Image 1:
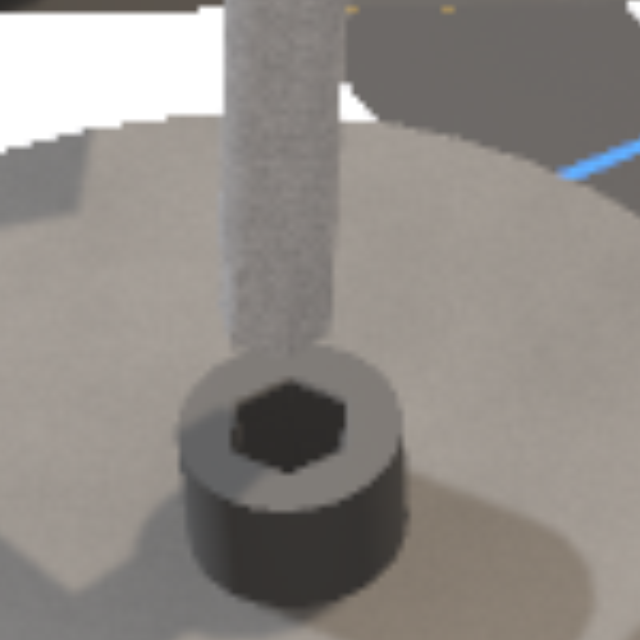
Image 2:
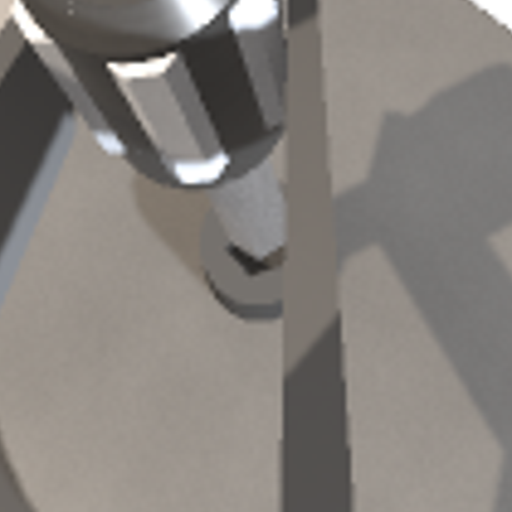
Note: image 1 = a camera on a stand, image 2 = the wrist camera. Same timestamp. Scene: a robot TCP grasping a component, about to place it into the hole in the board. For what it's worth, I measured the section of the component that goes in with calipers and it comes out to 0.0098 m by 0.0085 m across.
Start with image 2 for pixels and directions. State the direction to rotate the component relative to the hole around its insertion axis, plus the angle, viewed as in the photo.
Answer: clockwise, 14°
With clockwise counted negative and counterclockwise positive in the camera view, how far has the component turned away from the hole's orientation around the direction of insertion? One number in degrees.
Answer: +14°
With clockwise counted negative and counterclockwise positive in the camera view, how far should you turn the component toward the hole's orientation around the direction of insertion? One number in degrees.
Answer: -14°
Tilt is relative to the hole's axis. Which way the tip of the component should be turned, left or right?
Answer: It should be turned to the left.
